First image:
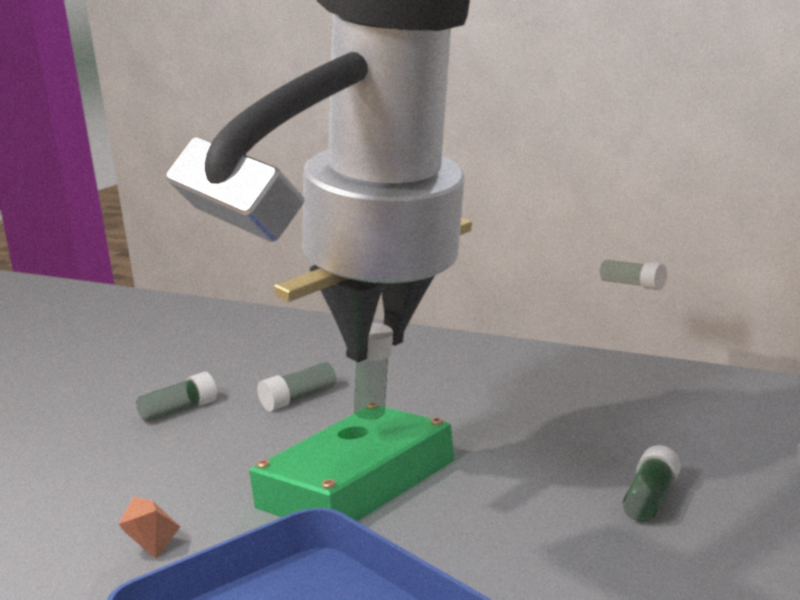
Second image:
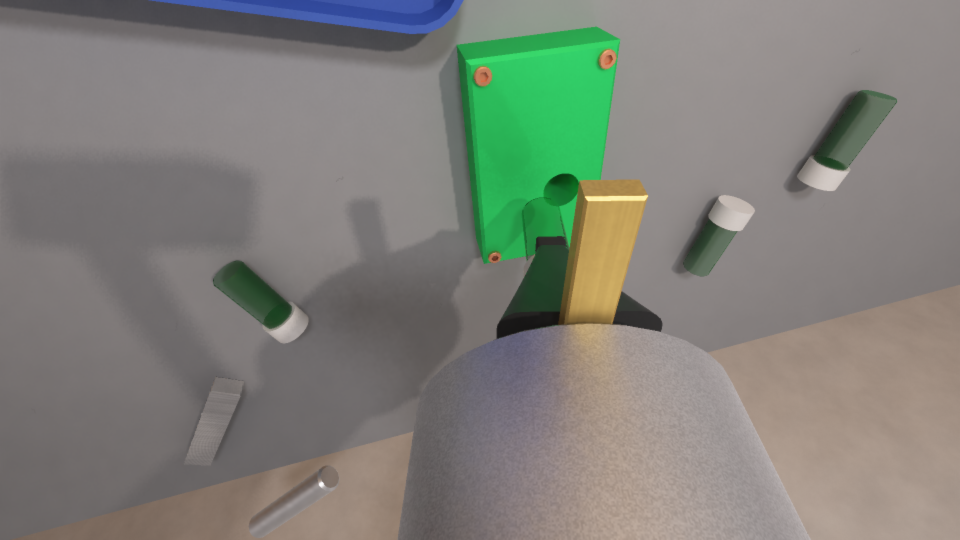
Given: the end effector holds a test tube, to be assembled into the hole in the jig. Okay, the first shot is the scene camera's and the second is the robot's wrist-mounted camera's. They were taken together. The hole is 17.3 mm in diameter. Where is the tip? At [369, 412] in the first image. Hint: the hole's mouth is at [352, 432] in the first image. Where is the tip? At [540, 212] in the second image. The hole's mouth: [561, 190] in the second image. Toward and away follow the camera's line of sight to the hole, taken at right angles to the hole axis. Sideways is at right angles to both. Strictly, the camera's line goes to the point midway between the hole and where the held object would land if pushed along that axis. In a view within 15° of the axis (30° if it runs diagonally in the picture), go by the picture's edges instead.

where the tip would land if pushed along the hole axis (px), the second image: [531, 194]

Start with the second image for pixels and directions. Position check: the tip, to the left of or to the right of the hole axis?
left

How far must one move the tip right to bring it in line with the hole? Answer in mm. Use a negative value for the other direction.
12.7
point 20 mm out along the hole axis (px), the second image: [576, 214]
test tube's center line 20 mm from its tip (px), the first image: [371, 379]

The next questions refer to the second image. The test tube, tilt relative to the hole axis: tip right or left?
right

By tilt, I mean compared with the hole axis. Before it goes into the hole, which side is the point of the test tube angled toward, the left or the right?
It's angled toward the right.
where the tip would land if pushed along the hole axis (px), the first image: [372, 438]
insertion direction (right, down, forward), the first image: [0.10, 0.95, 0.30]
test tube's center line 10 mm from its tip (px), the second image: [543, 226]

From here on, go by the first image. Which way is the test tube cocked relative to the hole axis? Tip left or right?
left

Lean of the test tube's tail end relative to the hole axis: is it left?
no

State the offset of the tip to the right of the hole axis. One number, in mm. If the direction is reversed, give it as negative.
10.1
